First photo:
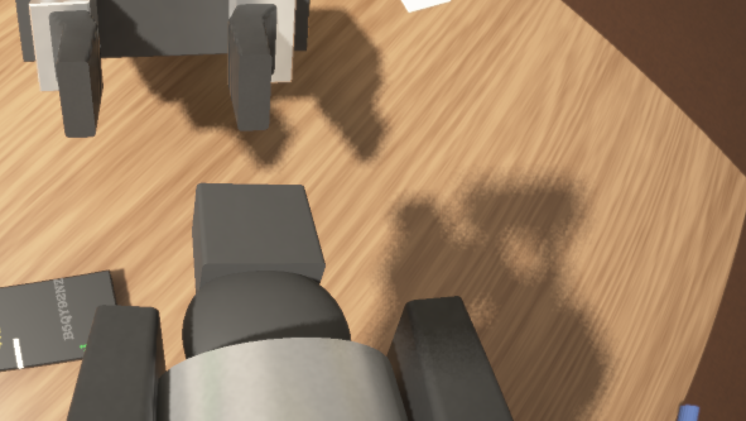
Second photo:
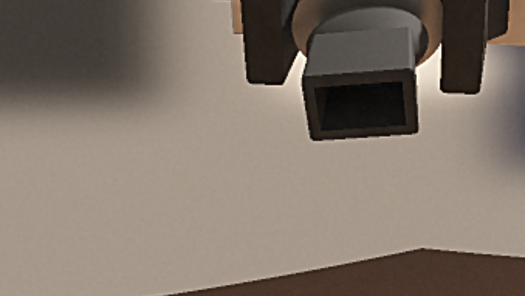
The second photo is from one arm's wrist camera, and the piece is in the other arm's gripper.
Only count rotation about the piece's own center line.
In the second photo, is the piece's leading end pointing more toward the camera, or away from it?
Toward
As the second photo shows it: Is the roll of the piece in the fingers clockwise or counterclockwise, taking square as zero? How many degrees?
5.6 degrees counterclockwise
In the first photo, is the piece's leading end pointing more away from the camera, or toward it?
Away
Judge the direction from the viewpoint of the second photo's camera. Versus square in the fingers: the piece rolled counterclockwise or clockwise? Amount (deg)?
5.6 degrees counterclockwise
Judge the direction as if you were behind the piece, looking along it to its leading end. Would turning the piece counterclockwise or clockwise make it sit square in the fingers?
Counterclockwise
